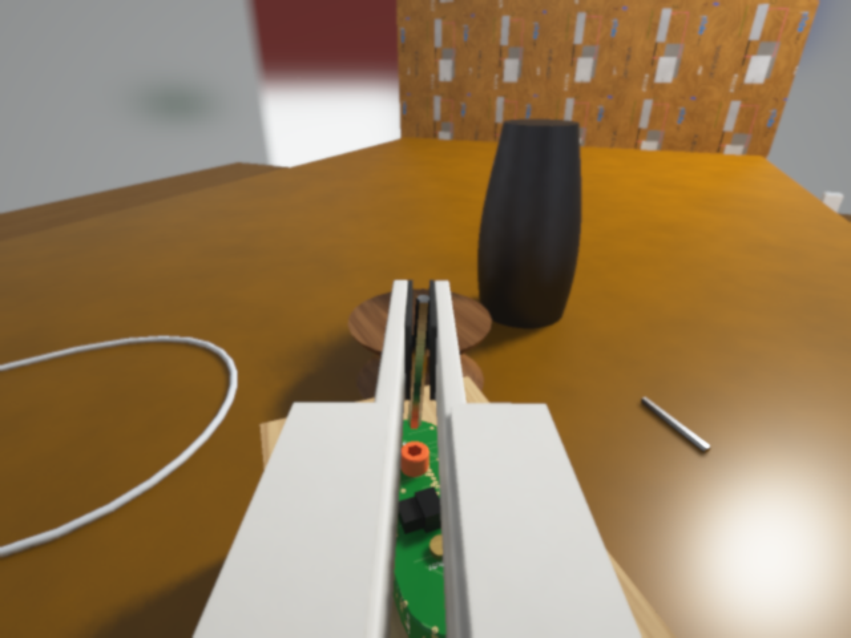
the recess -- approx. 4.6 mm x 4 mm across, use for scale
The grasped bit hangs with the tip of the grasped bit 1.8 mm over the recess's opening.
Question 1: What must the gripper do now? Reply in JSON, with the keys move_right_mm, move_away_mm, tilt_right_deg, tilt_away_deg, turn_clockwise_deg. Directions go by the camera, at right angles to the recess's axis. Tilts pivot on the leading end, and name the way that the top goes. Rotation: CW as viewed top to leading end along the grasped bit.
{"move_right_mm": 0.0, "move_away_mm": -8.6, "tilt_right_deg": -4, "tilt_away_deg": 2, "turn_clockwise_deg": -21}
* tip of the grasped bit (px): [414, 424]
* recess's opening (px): [414, 450]
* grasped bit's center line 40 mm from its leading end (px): [423, 303]
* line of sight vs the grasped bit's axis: 47°
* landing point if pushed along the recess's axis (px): [414, 429]
